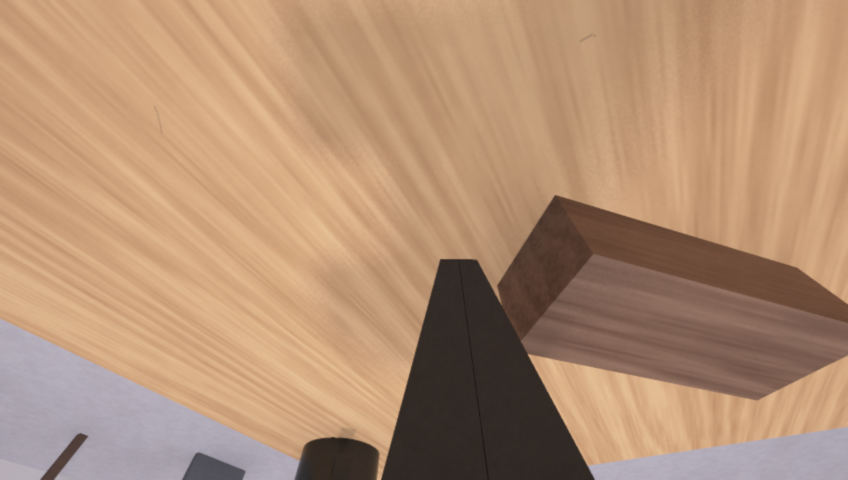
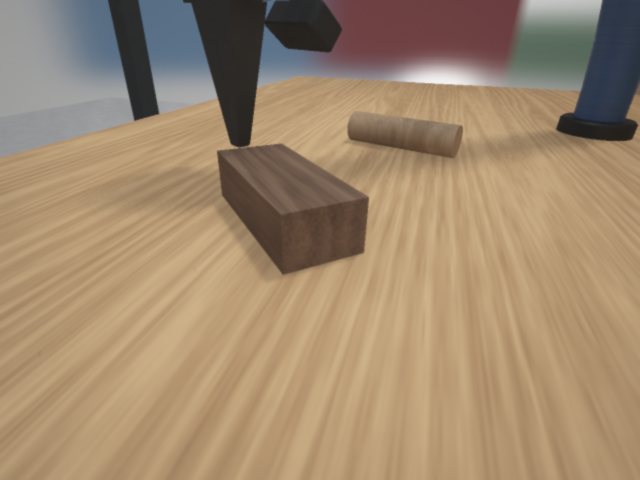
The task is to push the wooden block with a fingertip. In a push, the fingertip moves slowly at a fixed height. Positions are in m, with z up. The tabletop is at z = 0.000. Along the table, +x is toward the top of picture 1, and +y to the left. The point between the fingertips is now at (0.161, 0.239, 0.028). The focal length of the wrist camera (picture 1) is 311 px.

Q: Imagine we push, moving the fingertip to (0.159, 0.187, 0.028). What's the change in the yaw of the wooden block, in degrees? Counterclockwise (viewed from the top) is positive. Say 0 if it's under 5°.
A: -7

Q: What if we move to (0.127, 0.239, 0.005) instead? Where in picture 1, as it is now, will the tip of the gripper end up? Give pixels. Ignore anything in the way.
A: (448, 289)

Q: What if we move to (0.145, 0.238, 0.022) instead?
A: (456, 289)
